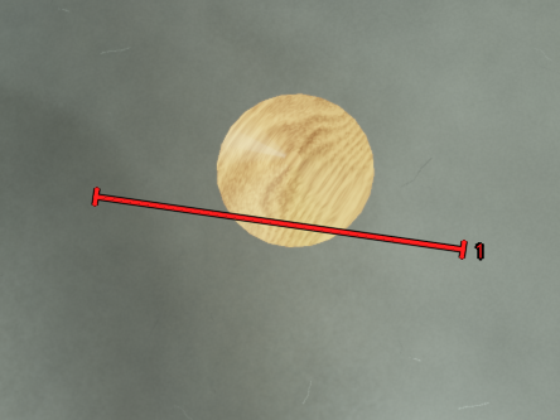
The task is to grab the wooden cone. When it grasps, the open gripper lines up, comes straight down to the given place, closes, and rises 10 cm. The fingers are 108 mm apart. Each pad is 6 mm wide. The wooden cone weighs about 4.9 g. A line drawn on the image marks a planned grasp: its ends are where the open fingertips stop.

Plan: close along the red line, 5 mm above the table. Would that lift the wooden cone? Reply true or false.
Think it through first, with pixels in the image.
Open fingertips: (95, 196) and (463, 249)
Way in: clear.
The fingers overlap it by 1 mm from their tips.
They meet a corner or a slope.
That's too steep for friction to hold.
Answer: false
